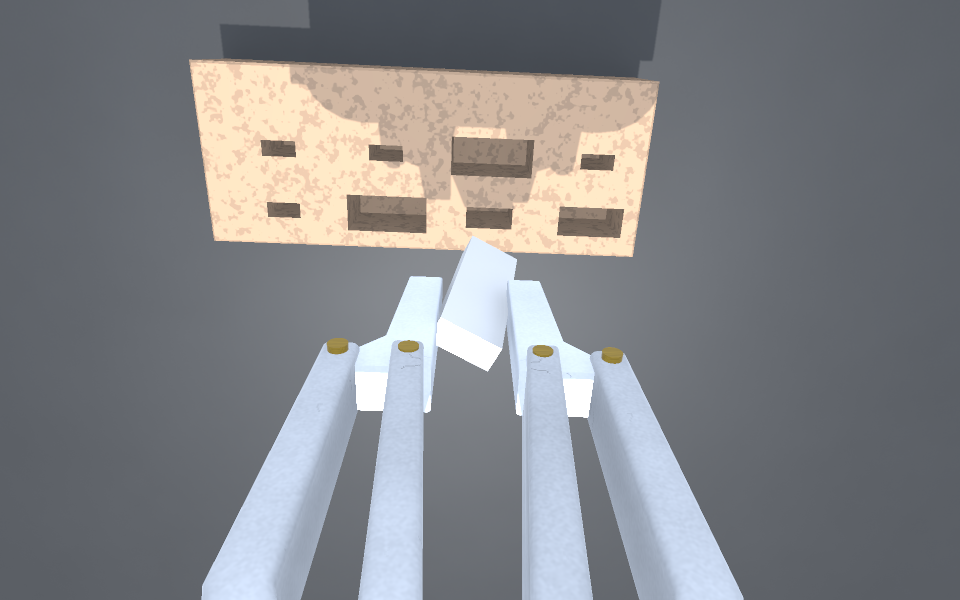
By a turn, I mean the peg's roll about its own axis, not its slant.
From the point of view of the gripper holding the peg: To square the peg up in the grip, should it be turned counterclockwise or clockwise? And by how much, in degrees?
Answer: Counterclockwise, 25°
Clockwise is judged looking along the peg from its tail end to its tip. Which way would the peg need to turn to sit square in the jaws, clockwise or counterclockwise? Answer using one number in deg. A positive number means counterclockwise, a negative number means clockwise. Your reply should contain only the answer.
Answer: 25
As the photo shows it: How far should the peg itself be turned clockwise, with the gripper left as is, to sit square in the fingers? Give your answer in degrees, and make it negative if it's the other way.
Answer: -25
